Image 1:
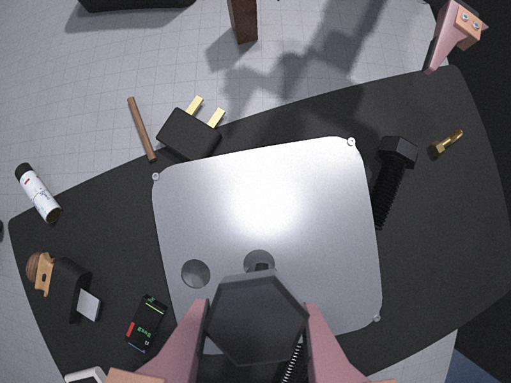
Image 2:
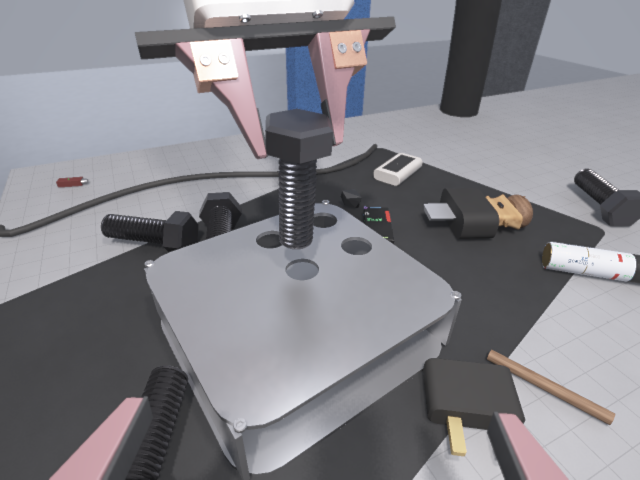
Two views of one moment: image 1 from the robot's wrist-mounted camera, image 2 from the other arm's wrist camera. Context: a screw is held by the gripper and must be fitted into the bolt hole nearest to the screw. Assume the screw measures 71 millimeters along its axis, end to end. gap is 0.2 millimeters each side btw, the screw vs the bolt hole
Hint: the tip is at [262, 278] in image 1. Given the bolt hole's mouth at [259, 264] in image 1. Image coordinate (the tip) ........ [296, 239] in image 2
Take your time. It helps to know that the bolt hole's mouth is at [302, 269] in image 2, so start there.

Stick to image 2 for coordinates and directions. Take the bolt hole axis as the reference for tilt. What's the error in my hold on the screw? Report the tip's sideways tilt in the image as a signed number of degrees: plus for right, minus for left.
-2°
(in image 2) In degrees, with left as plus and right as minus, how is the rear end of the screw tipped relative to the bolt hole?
-2°
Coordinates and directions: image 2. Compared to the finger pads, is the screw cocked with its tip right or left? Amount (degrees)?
2° left
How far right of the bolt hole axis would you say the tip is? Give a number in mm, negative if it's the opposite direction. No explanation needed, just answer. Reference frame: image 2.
-3.3
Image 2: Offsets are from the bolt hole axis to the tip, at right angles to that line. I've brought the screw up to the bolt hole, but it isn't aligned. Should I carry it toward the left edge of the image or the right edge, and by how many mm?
The right edge, 3.3 mm
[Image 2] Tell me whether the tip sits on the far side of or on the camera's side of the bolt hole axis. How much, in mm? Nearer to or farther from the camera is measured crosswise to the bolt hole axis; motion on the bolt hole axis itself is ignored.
2.9 mm to the far side
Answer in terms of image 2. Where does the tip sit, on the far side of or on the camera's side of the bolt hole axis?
Far side
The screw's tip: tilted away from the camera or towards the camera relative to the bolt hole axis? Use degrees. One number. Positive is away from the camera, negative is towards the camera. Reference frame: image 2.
2
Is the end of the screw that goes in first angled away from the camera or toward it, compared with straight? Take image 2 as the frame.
away
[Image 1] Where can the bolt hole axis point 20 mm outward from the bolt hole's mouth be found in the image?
[258, 272]
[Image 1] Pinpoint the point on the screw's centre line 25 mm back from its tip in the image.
[260, 290]
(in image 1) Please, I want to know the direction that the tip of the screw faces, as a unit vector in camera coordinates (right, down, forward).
[0.06, 0.09, 0.99]
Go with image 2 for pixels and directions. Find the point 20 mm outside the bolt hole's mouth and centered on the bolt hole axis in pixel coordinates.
[301, 242]
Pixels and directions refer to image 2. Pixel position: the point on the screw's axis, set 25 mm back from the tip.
[296, 203]
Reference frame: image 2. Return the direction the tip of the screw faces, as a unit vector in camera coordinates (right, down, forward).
[-0.05, 0.80, 0.59]
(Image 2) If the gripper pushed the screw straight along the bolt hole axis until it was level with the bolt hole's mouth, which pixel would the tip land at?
[296, 266]
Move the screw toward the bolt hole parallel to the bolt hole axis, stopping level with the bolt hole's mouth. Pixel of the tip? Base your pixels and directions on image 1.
[262, 270]
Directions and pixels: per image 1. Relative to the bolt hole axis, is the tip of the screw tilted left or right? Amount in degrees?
1° right
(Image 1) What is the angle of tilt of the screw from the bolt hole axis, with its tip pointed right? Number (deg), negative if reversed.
1
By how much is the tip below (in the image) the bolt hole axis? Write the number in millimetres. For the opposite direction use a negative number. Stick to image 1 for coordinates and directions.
3.9
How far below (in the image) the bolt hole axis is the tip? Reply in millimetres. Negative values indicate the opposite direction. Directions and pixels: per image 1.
3.9
